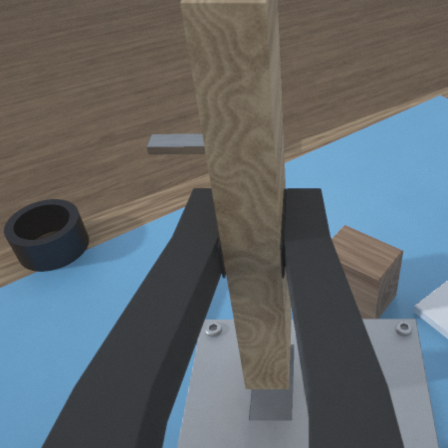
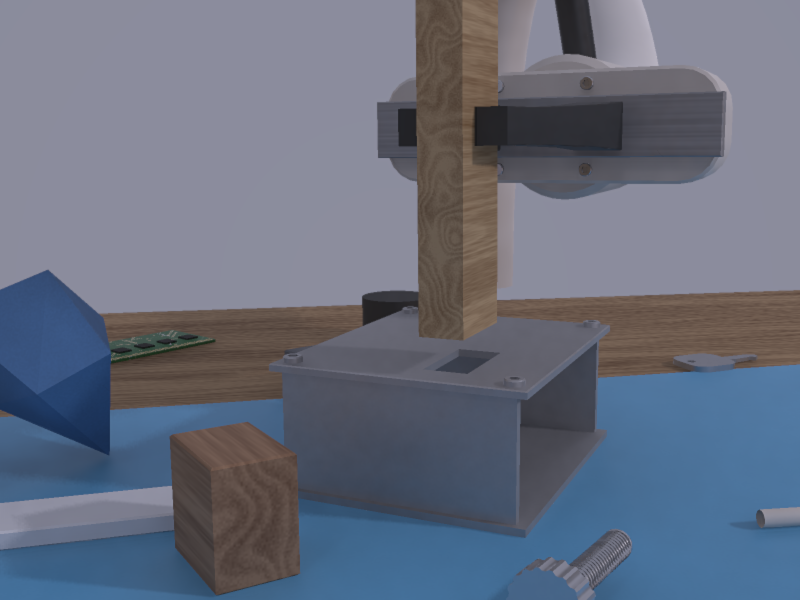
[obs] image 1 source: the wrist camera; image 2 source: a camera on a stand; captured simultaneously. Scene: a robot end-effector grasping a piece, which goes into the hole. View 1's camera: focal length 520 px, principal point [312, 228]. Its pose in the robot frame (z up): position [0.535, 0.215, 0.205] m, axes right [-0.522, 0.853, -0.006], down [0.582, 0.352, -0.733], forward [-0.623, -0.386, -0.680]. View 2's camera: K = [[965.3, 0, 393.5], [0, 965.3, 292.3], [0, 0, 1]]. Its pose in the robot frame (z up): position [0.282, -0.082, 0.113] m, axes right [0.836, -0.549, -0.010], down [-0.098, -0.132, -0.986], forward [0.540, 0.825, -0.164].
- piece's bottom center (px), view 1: [269, 350]
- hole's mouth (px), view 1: [272, 380]
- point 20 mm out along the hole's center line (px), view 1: [269, 347]
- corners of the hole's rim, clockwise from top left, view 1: [255, 344], [294, 344], [292, 420], [248, 420]
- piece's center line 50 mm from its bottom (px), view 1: [259, 247]
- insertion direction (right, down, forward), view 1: [0.01, 0.73, 0.68]
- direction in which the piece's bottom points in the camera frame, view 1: [0.00, 0.73, 0.68]
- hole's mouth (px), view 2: [463, 360]
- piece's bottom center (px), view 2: [459, 329]
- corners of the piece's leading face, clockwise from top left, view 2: [418, 336], [455, 319], [497, 322], [463, 340]
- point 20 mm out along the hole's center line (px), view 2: [463, 297]
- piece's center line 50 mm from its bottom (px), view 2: [458, 164]
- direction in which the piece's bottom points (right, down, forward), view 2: [0.01, 0.99, 0.16]
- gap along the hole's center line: 11 mm
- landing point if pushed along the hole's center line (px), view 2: [459, 364]
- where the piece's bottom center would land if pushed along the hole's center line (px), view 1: [271, 367]
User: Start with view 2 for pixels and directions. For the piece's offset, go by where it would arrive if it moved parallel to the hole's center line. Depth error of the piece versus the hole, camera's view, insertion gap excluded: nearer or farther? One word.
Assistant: nearer
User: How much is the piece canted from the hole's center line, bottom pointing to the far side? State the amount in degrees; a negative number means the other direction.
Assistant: 0
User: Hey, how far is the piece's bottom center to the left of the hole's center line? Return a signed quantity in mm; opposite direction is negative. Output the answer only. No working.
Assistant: 1
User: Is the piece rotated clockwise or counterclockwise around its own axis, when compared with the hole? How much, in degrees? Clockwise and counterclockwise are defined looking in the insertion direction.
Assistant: 0°
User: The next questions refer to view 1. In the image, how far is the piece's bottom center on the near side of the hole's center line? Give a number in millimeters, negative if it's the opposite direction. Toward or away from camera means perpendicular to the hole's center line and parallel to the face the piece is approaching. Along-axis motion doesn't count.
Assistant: -5
